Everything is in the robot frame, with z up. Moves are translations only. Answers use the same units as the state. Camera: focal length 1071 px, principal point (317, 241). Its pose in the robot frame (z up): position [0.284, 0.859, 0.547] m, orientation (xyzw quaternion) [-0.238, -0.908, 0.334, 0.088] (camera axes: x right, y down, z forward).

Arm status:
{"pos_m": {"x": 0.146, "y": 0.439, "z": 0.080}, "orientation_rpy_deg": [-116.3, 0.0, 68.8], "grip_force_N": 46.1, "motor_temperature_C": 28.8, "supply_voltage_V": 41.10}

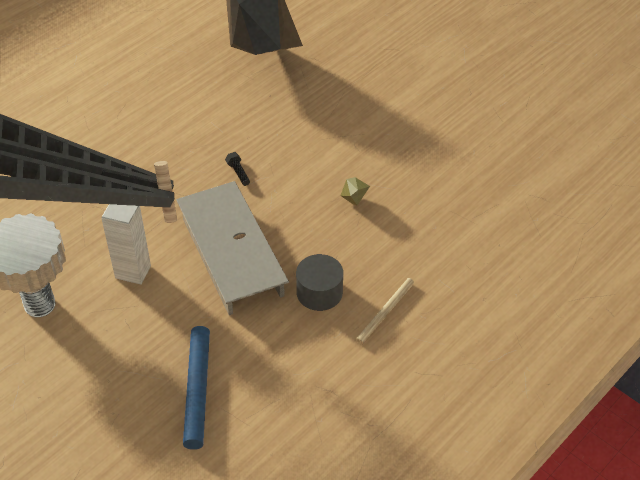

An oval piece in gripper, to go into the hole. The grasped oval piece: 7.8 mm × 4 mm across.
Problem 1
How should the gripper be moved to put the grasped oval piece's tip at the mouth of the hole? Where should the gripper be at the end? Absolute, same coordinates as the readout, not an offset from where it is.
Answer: {"x": 0.102, "y": 0.439, "z": 0.041}
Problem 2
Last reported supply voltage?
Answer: 41.10 V
